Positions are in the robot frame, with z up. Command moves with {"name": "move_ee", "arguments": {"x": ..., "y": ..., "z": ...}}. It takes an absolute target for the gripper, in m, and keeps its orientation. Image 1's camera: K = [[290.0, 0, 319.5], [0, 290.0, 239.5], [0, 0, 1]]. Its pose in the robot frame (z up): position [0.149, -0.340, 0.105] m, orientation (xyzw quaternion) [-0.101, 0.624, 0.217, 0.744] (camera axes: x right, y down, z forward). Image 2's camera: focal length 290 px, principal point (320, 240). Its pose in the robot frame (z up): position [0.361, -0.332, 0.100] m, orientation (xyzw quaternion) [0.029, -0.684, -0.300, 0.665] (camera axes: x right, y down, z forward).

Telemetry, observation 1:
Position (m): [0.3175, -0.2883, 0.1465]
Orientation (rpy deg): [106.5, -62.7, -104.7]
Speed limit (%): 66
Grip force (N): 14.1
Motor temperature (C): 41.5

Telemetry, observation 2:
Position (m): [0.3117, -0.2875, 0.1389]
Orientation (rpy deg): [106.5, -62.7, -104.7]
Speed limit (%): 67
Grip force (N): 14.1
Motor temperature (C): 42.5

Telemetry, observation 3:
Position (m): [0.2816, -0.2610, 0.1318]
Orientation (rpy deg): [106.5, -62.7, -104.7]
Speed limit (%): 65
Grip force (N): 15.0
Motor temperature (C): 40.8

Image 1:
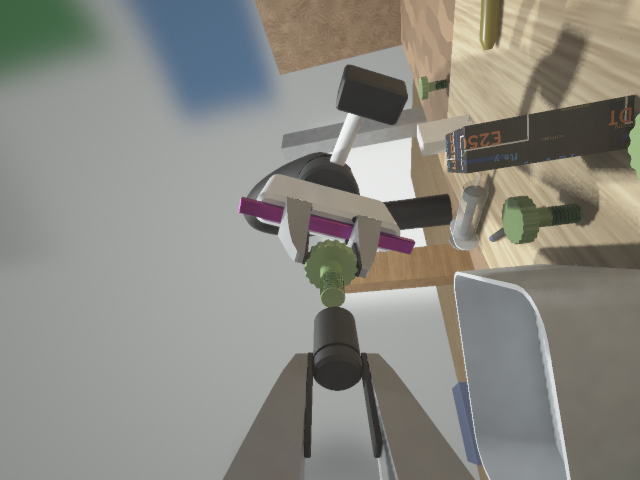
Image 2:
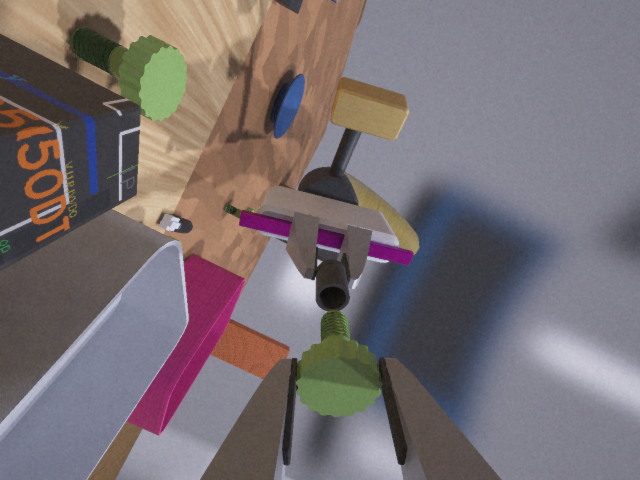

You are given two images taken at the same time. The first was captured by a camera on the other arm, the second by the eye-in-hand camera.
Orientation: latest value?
[106.5, -62.7, -104.7]

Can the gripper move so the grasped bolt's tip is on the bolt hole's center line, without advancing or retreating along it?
{"name": "move_ee", "arguments": {"x": 0.2816, "y": -0.2610, "z": 0.1318}}
